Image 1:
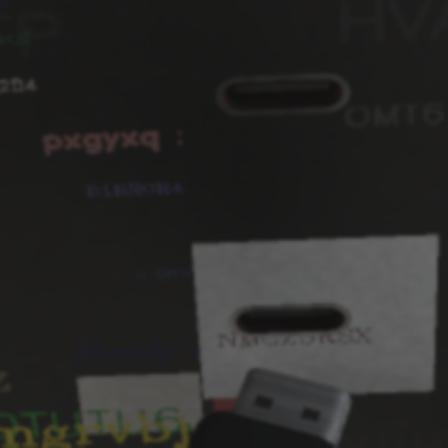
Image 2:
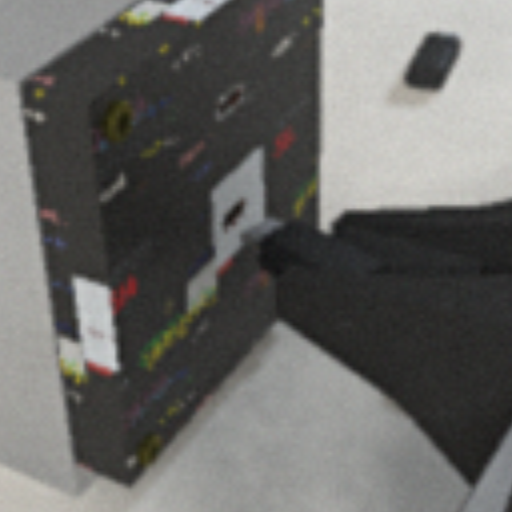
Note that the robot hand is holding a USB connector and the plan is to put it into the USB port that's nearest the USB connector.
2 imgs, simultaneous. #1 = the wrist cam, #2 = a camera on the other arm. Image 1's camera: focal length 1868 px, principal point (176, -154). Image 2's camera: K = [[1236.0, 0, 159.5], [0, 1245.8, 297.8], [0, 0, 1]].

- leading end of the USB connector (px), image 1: (299, 386)
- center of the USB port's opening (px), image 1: (290, 320)
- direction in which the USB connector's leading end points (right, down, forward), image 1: [0.33, -0.51, 0.79]
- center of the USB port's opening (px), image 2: (233, 213)
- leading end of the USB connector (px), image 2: (255, 229)
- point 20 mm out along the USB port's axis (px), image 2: (330, 241)
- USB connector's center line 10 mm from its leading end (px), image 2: (291, 250)
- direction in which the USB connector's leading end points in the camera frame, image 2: [-0.61, -0.40, 0.68]
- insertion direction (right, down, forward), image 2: [-0.84, -0.28, 0.47]
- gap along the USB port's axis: 4.2 mm
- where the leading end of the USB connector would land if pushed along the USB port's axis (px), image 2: (235, 224)
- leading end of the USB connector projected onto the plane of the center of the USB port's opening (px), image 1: (296, 343)
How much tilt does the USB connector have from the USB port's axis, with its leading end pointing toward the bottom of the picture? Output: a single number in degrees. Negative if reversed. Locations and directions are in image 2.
-9
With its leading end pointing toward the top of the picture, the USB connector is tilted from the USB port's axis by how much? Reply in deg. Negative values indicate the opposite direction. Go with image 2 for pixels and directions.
9
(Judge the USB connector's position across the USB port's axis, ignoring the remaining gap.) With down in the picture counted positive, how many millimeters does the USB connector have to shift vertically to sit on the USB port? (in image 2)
-1.8 mm
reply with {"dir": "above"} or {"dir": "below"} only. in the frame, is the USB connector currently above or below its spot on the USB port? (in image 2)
{"dir": "below"}
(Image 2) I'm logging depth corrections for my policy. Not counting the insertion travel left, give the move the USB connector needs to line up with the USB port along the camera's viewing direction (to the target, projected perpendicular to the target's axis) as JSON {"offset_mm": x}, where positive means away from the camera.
{"offset_mm": -1.9}
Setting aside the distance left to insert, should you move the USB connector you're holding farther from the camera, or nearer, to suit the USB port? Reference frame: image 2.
Nearer
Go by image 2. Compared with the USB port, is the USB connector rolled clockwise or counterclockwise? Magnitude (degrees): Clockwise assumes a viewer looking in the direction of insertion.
clockwise, 2 degrees
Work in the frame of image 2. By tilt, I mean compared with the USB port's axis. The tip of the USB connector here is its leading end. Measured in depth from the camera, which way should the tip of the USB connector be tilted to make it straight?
Toward the camera
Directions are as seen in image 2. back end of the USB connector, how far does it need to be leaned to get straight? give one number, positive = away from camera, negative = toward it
+17°
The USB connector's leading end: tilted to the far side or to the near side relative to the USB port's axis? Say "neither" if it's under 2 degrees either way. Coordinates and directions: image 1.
far side
